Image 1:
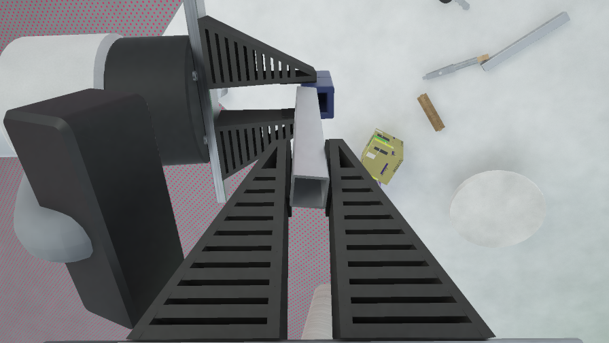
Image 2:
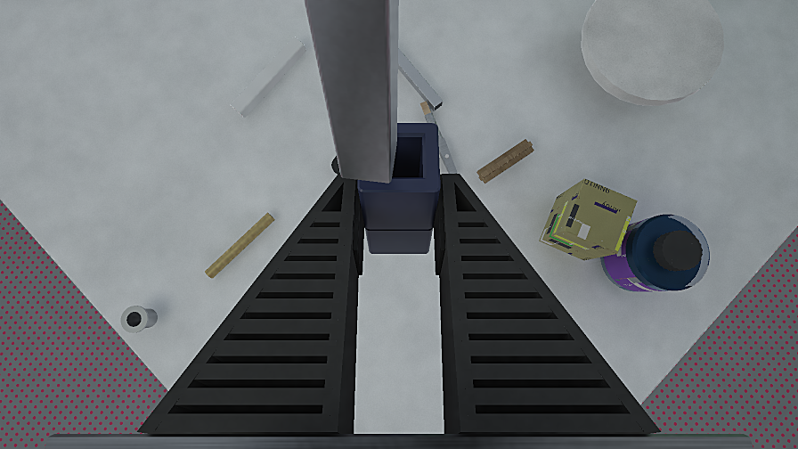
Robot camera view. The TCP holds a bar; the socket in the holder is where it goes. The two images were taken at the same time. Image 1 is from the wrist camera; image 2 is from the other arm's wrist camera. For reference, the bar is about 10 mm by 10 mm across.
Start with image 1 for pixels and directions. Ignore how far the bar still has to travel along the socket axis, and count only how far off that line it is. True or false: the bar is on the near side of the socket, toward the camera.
True
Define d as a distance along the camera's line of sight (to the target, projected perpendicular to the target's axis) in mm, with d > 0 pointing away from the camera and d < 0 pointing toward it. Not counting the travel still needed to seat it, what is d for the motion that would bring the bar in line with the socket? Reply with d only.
6
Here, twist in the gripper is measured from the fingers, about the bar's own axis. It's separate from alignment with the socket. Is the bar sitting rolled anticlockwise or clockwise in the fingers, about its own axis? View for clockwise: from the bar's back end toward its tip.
Clockwise
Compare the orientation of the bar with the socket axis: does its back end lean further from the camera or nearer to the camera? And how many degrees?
Further, 1 degree
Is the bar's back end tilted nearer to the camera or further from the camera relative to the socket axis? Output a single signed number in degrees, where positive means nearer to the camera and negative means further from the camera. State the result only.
-1
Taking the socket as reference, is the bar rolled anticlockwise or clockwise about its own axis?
Clockwise
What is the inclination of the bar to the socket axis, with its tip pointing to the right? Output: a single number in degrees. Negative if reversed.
-1
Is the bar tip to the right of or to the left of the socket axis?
Left
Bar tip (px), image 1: (305, 96)
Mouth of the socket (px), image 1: (317, 103)
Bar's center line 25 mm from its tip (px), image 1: (306, 112)
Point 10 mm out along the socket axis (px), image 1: (317, 108)
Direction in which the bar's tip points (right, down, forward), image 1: [-0.01, -0.47, 0.88]
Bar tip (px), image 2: (369, 158)
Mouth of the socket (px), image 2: (399, 155)
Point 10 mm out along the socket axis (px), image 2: (399, 128)
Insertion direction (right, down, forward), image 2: [0.00, 0.39, 0.92]
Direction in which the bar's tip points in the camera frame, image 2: [-0.01, 0.40, 0.92]
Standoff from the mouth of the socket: 8 mm
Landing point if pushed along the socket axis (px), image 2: (371, 179)
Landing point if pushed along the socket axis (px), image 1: (305, 92)
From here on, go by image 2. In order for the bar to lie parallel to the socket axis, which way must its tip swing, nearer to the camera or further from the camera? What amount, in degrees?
Further, 1 degree
